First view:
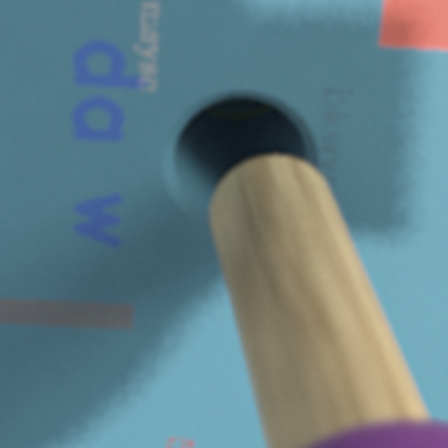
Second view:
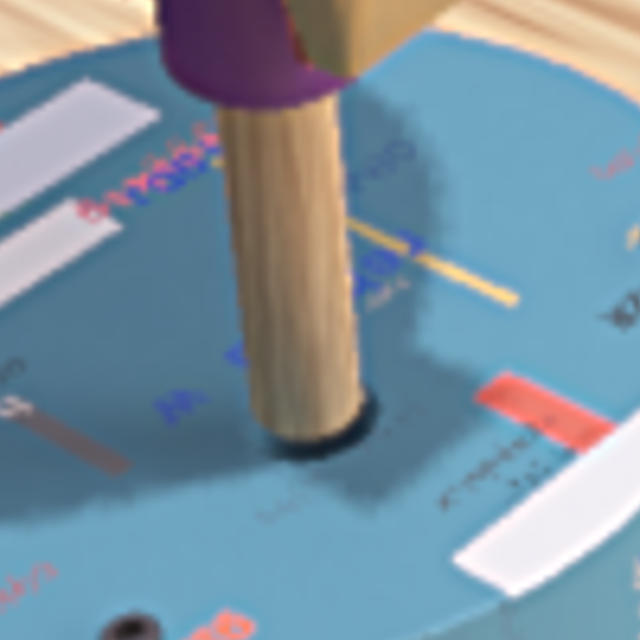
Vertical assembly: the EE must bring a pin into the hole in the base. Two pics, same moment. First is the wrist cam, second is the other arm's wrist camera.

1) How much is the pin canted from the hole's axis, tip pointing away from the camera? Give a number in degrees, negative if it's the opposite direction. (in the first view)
-1

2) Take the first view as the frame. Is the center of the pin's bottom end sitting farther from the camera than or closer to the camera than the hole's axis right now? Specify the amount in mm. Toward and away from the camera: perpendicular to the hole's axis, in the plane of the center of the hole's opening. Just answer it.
2.5 mm farther

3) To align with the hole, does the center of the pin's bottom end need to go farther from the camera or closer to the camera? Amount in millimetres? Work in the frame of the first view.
2.5 mm closer

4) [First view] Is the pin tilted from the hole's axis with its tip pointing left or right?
Left
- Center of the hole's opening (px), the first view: (240, 163)
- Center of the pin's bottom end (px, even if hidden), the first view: (268, 203)
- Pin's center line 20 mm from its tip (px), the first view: (309, 324)
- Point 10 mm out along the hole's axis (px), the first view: (242, 213)
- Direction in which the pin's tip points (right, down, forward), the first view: [-0.11, -0.46, 0.88]
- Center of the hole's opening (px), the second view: (310, 417)
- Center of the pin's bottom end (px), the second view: (306, 412)
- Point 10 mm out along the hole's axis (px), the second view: (294, 338)
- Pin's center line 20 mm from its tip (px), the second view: (291, 258)
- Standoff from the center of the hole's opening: 3.4 mm
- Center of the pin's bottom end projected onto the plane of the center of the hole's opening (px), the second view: (312, 438)
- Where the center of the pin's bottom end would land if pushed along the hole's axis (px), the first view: (267, 187)
